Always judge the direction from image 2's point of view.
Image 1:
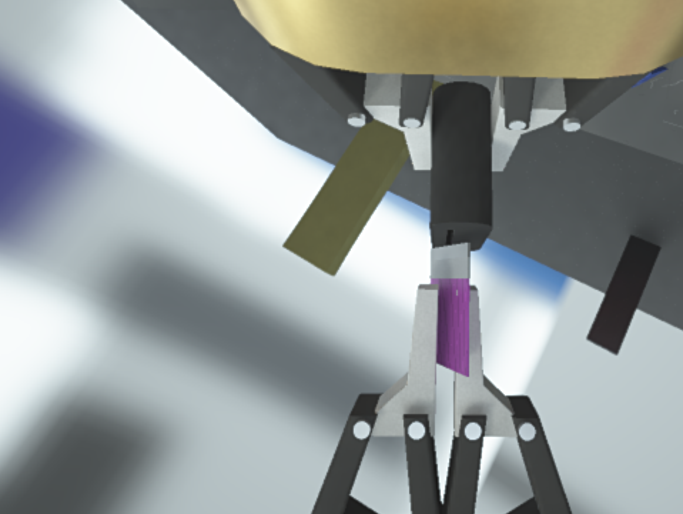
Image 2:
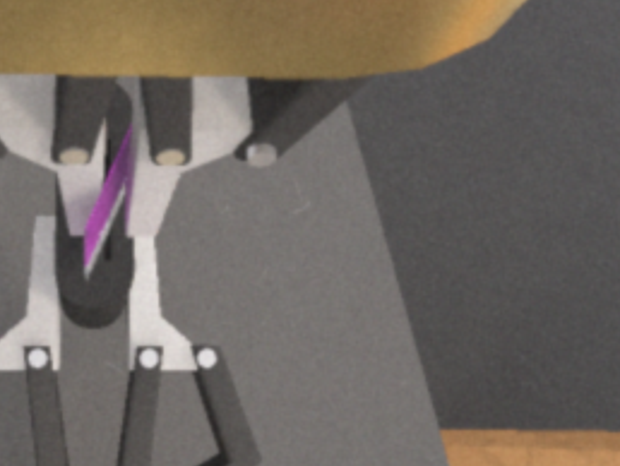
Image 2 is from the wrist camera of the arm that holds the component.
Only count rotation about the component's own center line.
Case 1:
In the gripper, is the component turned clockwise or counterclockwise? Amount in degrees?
Clockwise, 23 degrees

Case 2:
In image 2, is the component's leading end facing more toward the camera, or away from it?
Away

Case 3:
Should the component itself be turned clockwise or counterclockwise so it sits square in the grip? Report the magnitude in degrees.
Counterclockwise, 23 degrees
